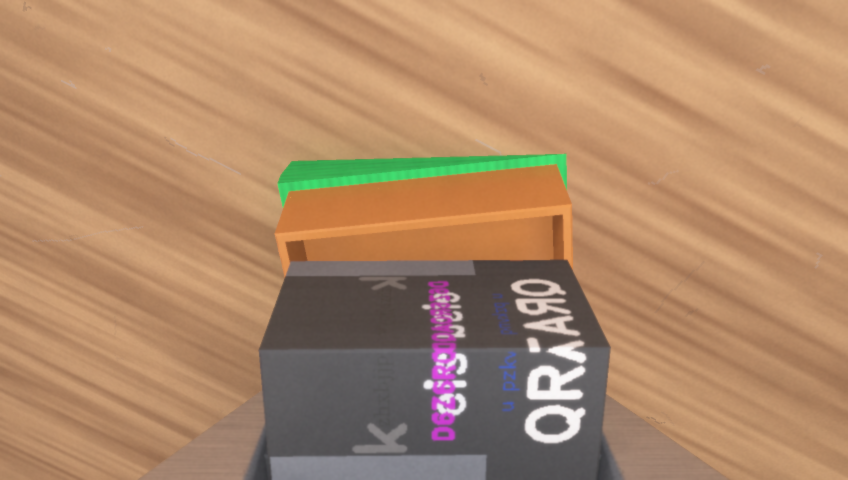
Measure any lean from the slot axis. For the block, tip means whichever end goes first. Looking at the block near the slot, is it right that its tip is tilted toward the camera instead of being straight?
No
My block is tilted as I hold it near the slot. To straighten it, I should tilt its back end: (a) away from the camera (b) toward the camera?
a
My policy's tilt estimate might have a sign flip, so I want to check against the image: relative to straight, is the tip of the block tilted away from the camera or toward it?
The tip is tilted away from the camera.
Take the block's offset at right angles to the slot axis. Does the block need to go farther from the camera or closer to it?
Closer to the camera, by 2.3 mm.
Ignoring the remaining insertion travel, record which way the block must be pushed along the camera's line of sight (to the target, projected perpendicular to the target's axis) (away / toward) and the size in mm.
Toward, 2.3 mm
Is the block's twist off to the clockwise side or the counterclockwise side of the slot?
clockwise
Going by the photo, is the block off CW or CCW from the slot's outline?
It's off 6° CW.
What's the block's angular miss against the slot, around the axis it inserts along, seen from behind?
6 degrees clockwise
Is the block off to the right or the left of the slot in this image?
The left
